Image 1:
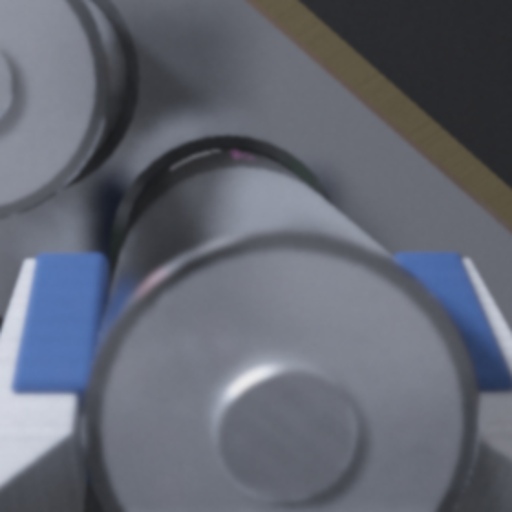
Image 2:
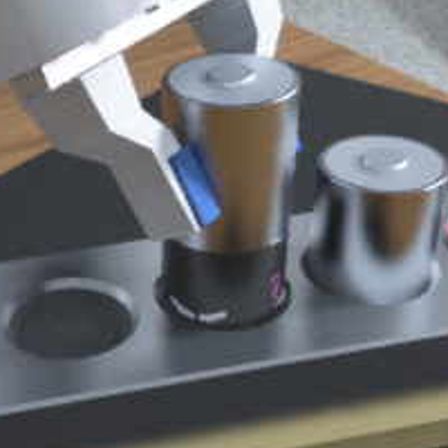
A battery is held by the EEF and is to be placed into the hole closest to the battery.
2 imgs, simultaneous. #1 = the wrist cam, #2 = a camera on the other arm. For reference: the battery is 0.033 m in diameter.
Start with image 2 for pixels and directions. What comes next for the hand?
It's lined up and straight, so guide it straight in.
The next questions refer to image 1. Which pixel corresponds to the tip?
(226, 251)
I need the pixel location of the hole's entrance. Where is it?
(226, 250)
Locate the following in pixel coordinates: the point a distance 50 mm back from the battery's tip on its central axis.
(265, 375)
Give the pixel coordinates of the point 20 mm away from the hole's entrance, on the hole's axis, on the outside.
(237, 284)
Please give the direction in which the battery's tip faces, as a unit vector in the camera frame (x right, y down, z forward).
[-0.02, -0.13, 0.99]
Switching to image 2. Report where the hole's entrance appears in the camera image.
(222, 290)
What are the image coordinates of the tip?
(222, 288)
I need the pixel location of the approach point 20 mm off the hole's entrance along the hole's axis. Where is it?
(224, 228)
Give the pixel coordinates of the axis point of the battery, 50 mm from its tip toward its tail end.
(229, 119)
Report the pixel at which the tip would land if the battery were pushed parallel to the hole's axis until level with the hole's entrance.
(222, 290)
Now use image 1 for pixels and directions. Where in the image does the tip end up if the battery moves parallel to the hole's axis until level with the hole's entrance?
(226, 250)
